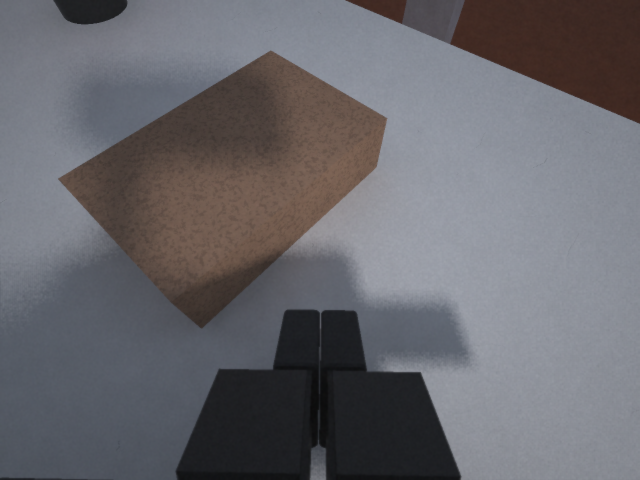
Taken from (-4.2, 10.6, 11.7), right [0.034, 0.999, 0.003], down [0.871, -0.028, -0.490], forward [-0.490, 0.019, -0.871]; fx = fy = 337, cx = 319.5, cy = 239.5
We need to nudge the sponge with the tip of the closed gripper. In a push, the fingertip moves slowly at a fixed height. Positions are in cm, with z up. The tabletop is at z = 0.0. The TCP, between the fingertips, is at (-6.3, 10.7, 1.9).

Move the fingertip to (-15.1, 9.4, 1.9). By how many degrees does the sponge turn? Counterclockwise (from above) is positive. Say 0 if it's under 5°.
23

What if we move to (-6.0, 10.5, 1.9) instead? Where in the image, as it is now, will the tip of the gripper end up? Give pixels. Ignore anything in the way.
(313, 358)
